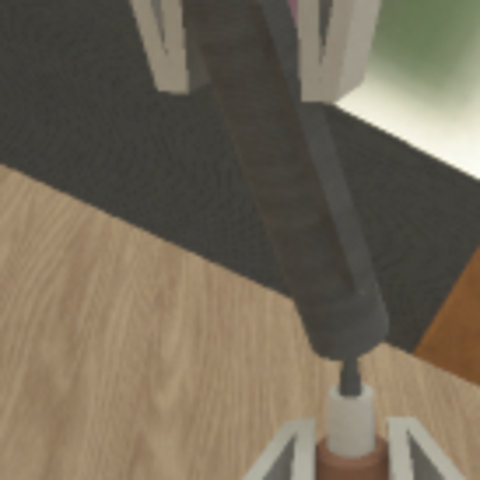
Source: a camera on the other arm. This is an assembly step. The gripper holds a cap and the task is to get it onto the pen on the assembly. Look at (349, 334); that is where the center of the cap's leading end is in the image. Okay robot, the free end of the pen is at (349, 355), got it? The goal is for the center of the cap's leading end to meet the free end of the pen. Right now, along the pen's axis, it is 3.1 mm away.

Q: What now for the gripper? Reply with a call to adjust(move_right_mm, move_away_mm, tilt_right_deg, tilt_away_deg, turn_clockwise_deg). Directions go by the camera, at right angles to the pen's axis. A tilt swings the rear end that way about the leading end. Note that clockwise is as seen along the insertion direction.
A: adjust(-0.1, 0.1, 14, 13, 0)
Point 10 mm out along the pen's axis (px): (348, 282)
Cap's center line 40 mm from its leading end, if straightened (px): (343, 12)
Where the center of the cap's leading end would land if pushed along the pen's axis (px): (350, 355)
